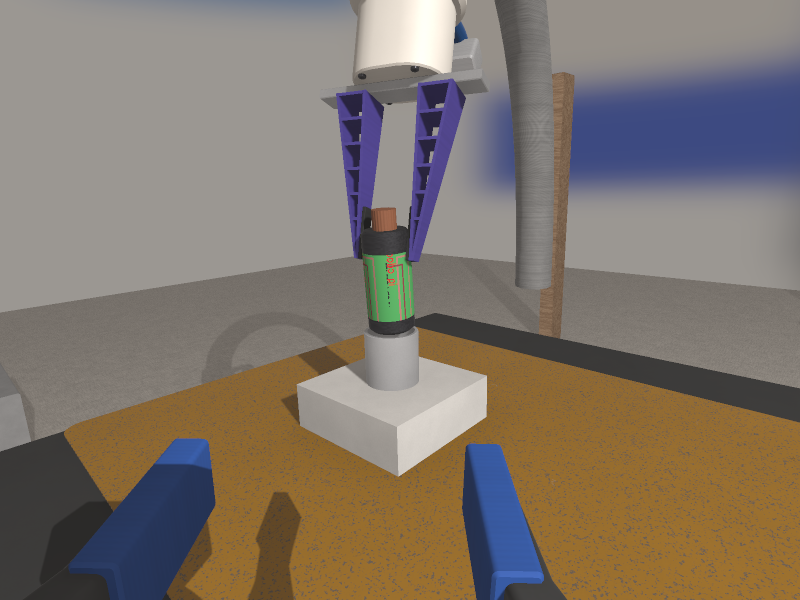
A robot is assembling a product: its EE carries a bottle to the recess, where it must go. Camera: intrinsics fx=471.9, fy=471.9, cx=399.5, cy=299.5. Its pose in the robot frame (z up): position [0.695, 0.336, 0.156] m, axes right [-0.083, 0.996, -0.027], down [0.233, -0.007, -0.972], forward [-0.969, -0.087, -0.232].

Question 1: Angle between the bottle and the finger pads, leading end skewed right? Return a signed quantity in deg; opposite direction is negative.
0
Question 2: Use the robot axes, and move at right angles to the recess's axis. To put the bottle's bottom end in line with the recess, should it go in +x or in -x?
-x
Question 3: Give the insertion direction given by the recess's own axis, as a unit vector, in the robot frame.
[0.00, 0.00, -1.00]
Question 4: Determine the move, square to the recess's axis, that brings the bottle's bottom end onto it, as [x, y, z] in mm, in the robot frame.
[-4.0, -1.2, 0.0]
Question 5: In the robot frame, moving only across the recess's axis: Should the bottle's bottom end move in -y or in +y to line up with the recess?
-y
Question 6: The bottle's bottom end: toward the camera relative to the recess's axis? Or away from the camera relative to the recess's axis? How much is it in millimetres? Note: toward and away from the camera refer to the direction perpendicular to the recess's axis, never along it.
Hard to tell from this view: somewhere between 12.0 mm toward and 2.0 mm toward. I'd look again from closer, or from another side.
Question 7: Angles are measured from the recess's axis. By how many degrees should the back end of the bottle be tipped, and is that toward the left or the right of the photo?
2°, toward the right.
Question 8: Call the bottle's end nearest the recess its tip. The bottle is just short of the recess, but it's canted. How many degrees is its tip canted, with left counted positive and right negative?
-2°
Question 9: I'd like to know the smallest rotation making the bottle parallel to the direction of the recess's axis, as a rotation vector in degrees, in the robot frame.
[-2, -5, 0]
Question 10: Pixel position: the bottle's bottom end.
(392, 327)
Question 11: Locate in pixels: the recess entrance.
(391, 330)
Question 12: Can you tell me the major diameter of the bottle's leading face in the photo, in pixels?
40 px
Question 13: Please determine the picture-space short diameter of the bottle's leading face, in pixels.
15 px
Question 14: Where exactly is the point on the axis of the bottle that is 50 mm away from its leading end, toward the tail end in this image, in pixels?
(386, 251)
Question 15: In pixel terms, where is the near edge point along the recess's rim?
(391, 337)
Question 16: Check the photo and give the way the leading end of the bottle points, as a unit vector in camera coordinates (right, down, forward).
[0.07, 0.95, 0.31]
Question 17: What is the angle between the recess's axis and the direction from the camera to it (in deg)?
73°
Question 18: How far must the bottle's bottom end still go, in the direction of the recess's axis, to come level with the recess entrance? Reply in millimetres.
3.1 mm
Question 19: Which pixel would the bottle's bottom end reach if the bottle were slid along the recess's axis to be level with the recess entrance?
(392, 332)
